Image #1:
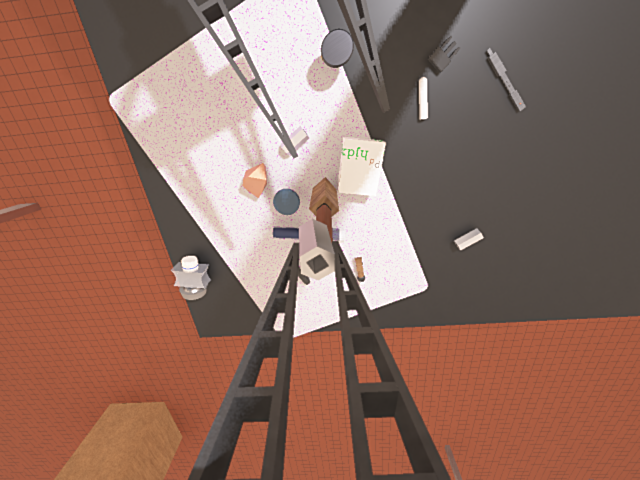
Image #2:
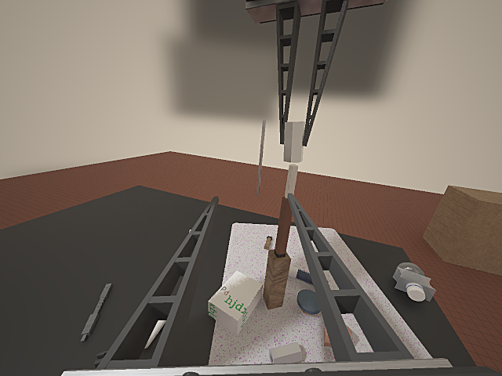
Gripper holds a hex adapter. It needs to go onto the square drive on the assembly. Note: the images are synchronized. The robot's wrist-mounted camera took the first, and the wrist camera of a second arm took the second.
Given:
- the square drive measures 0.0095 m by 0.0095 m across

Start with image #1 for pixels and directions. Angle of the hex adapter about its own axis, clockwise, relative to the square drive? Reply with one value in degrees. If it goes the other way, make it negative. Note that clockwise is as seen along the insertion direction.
10

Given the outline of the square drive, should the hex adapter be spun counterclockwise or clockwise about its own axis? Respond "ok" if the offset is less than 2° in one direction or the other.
Counterclockwise

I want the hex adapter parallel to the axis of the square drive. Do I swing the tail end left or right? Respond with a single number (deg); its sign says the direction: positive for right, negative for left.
-6

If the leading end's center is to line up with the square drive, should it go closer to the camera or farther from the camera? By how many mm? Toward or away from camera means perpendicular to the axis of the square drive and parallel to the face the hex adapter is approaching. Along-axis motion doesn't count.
Farther, 38.9 mm

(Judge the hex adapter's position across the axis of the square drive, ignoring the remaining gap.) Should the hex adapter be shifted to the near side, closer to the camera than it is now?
No
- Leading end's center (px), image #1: (313, 233)
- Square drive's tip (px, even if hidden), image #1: (322, 271)
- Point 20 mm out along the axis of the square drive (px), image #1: (322, 285)
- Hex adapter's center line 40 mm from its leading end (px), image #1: (317, 262)
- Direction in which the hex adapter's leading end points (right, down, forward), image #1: [-0.08, -0.44, 0.89]
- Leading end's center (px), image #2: (293, 161)
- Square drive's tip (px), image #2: (293, 164)
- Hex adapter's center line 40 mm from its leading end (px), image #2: (294, 123)
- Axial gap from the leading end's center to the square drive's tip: 12.4 mm
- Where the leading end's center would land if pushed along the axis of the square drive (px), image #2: (291, 171)
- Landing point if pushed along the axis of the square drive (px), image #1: (313, 226)

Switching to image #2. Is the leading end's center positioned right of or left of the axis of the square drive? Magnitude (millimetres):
Left, 1.7 mm

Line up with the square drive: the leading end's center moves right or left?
Right
